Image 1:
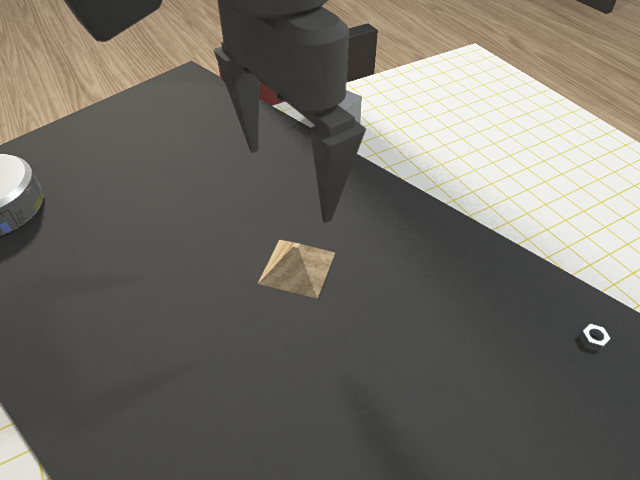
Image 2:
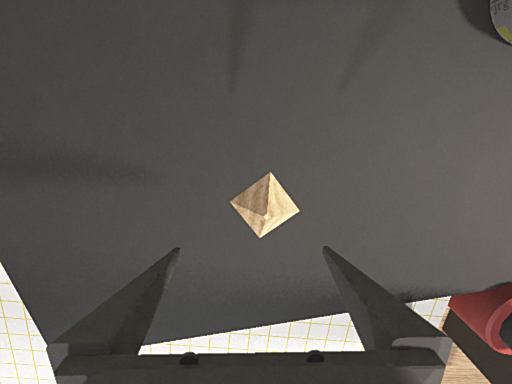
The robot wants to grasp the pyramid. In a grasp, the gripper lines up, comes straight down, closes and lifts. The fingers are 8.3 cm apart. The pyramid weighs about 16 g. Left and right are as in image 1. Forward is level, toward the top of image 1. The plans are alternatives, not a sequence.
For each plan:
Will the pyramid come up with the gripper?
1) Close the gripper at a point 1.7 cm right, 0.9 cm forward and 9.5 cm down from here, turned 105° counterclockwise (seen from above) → No.
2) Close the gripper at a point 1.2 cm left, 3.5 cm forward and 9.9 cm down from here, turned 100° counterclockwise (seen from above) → No.
